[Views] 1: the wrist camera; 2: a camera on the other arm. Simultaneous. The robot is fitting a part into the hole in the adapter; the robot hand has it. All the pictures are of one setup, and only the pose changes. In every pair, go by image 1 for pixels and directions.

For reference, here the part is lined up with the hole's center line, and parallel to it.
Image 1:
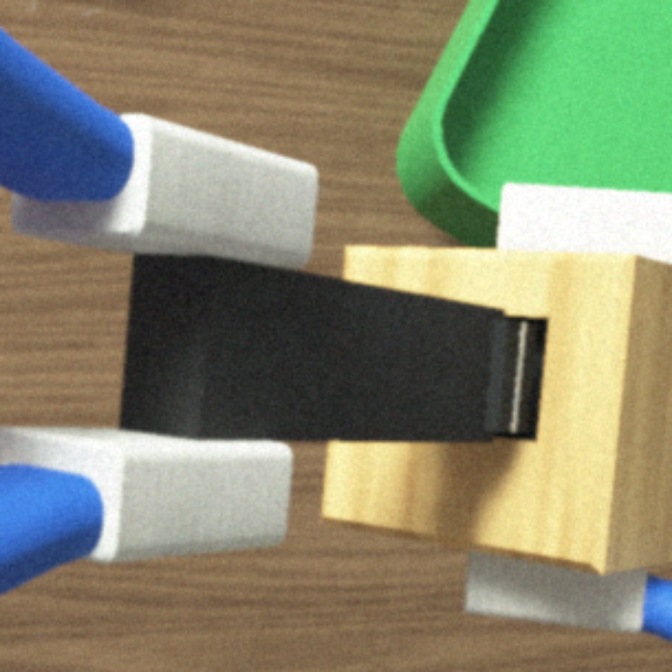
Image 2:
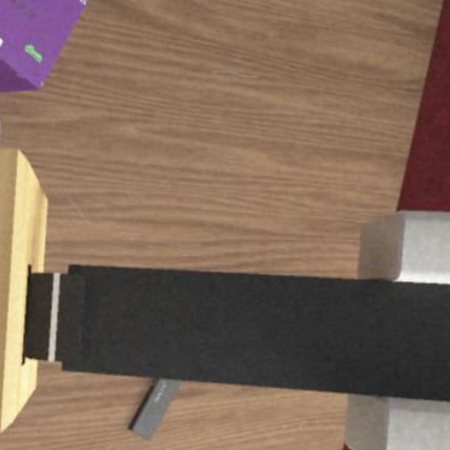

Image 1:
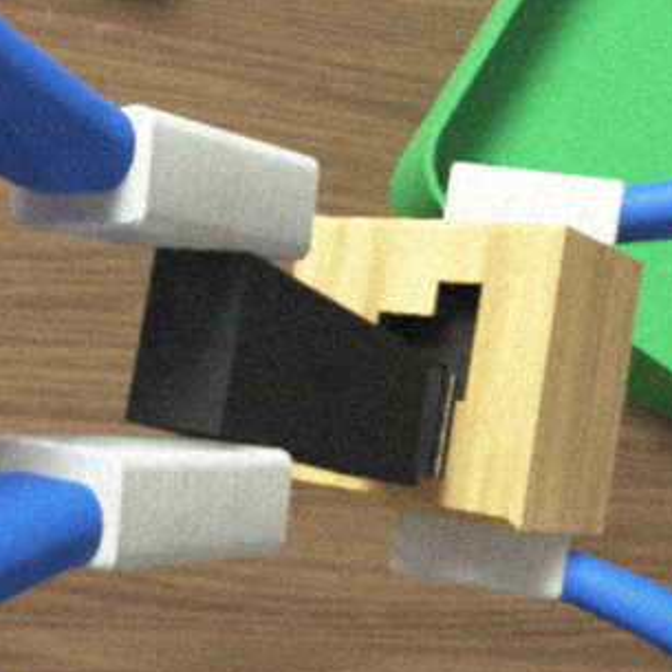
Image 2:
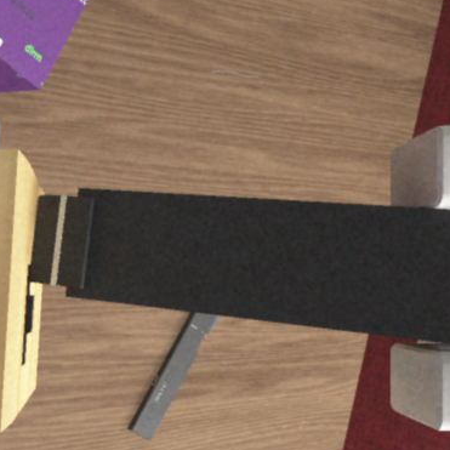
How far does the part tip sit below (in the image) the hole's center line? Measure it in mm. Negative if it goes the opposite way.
13.4

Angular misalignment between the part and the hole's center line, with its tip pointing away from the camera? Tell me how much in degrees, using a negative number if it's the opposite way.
13
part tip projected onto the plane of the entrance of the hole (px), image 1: [412, 425]

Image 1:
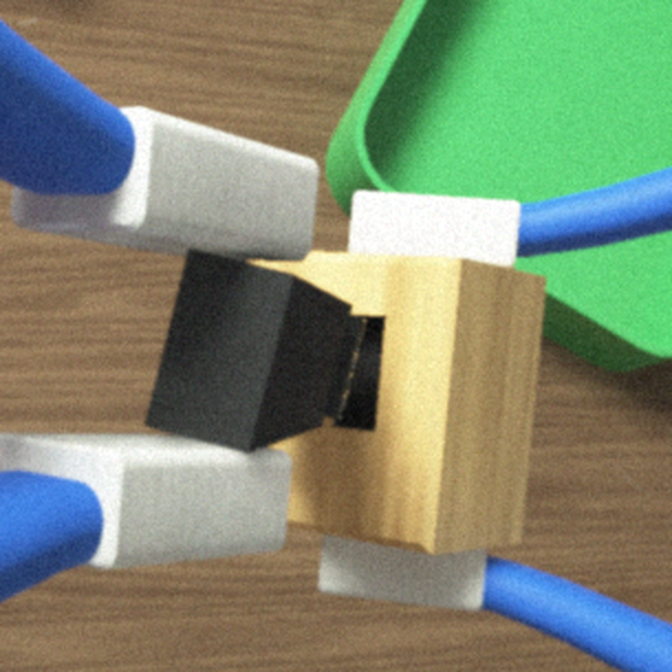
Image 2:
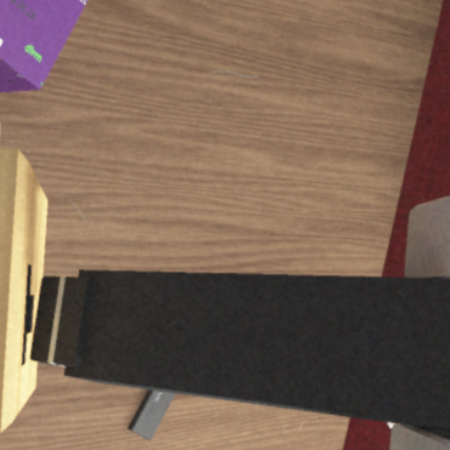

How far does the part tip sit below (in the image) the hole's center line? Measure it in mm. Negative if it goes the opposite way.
-1.6

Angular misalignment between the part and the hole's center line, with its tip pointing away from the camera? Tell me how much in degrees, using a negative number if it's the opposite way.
28

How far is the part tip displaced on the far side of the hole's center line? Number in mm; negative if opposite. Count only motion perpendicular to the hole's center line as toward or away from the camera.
1.5
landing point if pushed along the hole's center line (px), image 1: [325, 358]

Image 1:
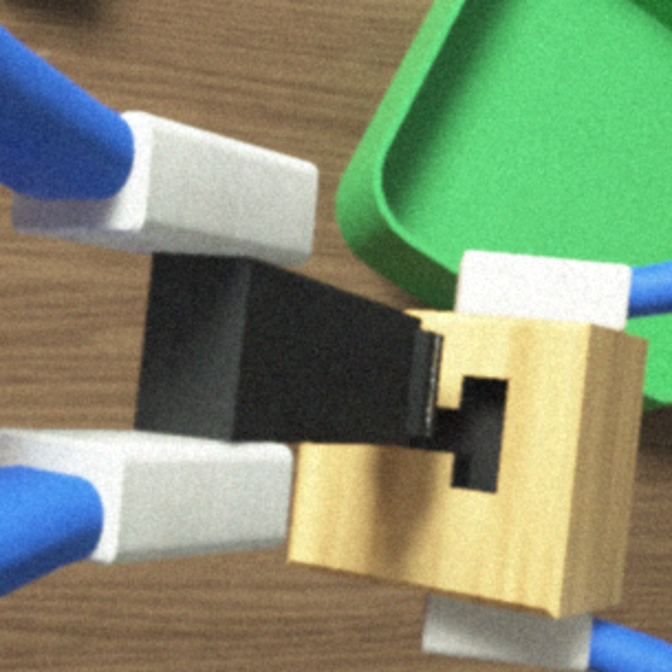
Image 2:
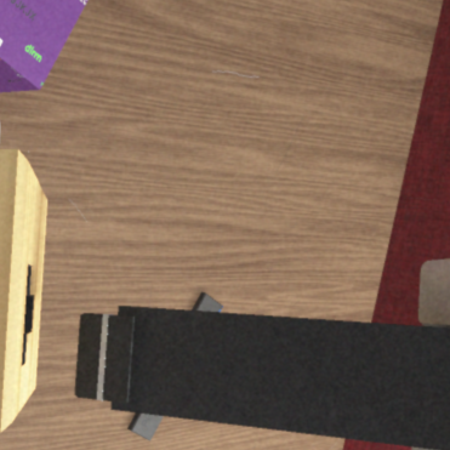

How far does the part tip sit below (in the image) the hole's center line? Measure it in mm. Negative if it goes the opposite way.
-6.7

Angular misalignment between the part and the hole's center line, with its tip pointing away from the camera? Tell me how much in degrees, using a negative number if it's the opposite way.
11

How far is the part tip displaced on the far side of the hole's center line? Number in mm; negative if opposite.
5.4
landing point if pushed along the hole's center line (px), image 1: [423, 385]

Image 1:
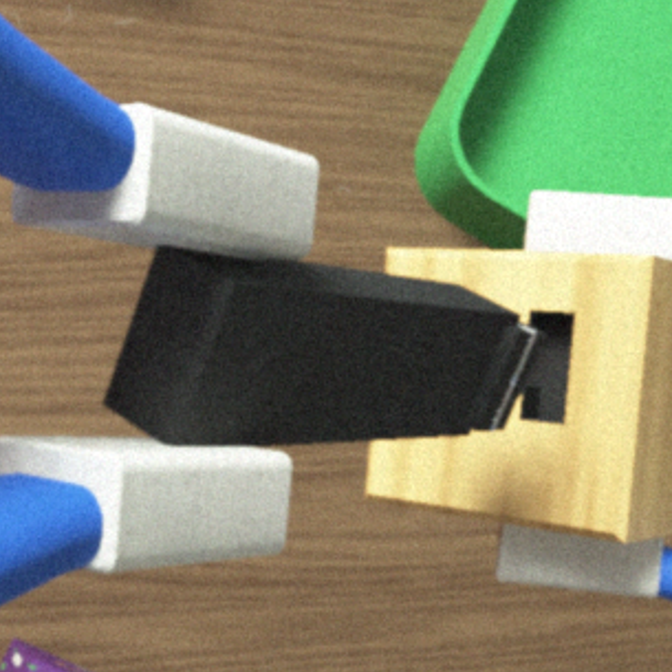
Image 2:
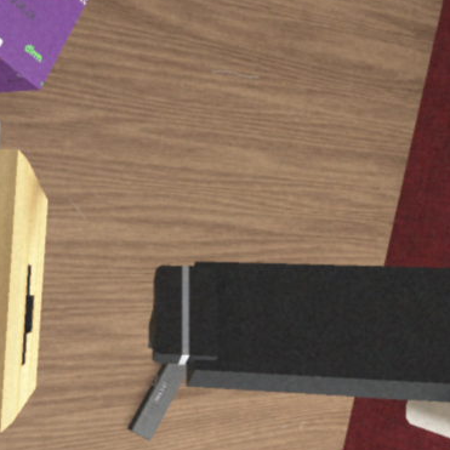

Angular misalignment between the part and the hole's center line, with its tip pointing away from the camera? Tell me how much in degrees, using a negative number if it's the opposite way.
0

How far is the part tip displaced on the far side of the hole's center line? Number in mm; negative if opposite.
-5.2
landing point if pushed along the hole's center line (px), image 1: [548, 366]

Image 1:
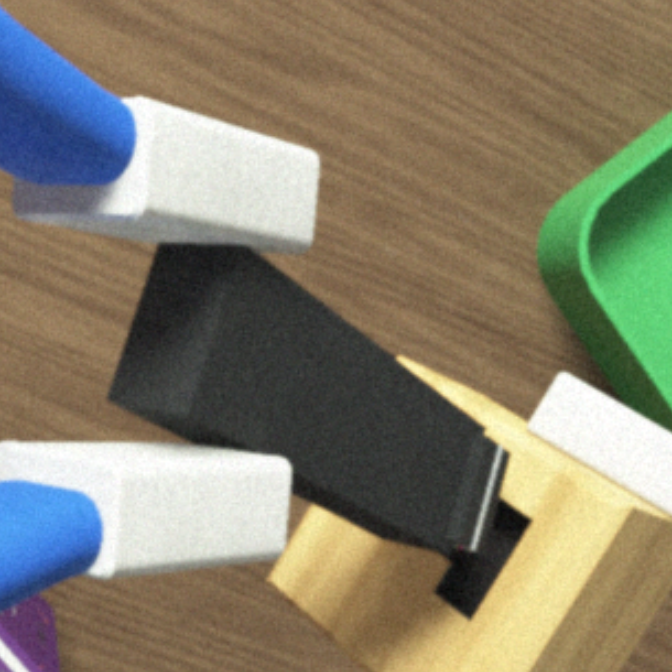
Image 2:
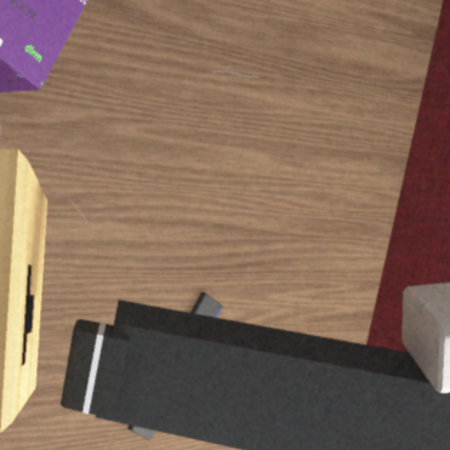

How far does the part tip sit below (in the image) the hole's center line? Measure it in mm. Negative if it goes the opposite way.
-5.9

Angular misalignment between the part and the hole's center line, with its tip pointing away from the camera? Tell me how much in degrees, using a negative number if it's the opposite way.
4

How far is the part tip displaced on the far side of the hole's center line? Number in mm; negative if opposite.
-1.8
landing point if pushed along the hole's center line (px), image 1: [479, 505]
